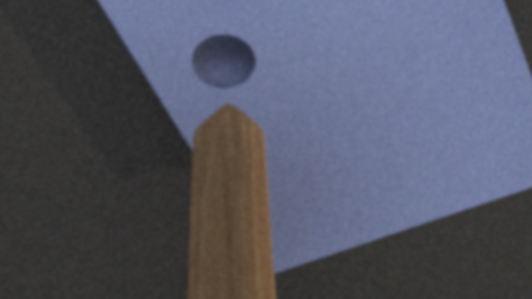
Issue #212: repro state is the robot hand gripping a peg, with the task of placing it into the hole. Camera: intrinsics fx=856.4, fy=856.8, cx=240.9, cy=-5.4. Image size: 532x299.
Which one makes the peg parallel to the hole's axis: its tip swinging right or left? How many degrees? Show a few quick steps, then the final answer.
Tip at [228, 111]
30 mm back along its center line: [230, 246]
If it were straight, that would be at [225, 232]
The difference has a component of 6.4 px right
At about 6.72 px/mm, that's 6.4 / 6.72 = 1.0 mm
Its tail end leans asin(1.0 / 30) = 2° that way, so its tip points left
So: 2° right
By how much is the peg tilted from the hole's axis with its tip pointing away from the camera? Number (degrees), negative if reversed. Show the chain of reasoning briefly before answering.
If it were straight, the peg would be seen about 36° from end-on
It's seen about 42° from end-on
Its tail end leans 42 - 36 = 6° away from the camera, so its tip points toward the camera
So: -6
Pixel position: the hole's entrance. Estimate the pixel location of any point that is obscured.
[223, 61]
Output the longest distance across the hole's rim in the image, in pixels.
64
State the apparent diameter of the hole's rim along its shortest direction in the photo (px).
54
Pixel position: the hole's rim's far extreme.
[222, 88]
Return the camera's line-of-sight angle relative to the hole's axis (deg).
33
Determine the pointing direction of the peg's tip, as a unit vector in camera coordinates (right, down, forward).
[-0.03, -0.56, 0.83]
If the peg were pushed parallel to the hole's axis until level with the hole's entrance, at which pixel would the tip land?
[229, 58]
